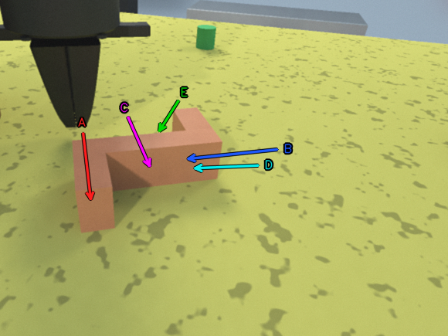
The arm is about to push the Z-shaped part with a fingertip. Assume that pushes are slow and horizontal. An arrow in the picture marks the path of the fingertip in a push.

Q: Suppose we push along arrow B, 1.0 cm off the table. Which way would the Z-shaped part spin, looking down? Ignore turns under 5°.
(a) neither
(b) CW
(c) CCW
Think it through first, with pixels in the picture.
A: The push goes from (276, 149) to (188, 158).
In the picture, it goes mostly left.
The center of mass is at (148, 160).
The push's line passes through the center of mass.
Pushing left, through the center of mass, slides it with almost no turn.
Answer: a
